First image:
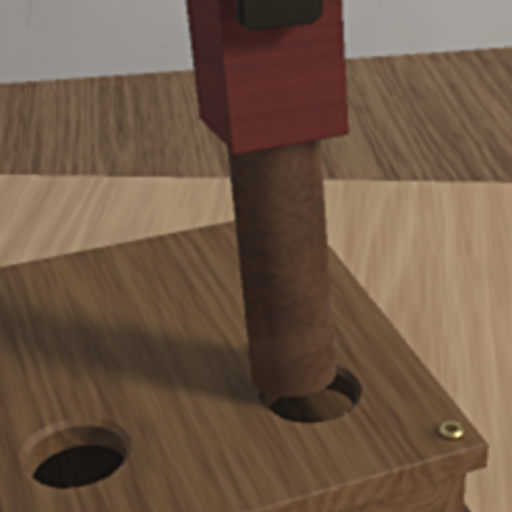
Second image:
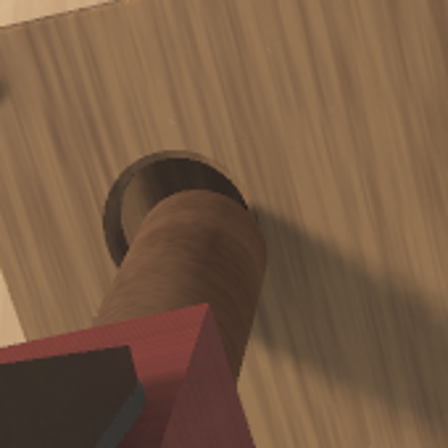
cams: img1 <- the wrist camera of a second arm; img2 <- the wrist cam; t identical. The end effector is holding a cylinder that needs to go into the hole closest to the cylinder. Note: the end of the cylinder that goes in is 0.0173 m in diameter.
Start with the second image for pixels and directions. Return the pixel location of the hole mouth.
[181, 229]
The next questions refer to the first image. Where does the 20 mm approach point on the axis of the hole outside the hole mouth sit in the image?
[307, 308]
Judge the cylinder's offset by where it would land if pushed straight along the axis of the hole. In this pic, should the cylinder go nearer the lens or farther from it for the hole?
Nearer
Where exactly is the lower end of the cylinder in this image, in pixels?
[293, 374]
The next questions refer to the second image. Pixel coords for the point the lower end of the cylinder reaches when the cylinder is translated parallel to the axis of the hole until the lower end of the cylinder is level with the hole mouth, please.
[205, 249]
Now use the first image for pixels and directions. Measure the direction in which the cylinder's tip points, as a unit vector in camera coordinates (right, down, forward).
[0.03, 0.86, 0.51]
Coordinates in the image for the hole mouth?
[310, 391]
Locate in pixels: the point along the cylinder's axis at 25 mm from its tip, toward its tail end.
[284, 263]
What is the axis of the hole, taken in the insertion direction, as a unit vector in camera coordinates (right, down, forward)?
[-0.01, 0.81, 0.59]
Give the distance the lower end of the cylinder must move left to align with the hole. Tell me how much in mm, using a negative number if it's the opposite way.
-3
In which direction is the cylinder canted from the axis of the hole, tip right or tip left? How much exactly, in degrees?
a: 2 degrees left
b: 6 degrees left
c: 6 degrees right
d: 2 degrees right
d
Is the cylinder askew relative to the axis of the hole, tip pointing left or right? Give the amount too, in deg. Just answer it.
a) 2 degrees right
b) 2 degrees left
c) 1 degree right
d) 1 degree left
a
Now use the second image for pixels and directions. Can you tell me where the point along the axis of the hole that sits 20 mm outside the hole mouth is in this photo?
[154, 264]
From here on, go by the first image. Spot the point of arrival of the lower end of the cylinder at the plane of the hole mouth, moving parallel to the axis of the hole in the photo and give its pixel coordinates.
[294, 385]
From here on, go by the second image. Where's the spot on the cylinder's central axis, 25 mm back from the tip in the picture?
[176, 322]
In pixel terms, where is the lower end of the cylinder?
[202, 253]
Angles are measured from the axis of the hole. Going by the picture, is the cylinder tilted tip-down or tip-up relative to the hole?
tip-up
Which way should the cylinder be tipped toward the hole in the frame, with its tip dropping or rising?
dropping
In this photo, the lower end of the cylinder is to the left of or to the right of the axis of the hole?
right
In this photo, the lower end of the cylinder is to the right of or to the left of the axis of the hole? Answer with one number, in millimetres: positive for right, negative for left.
3
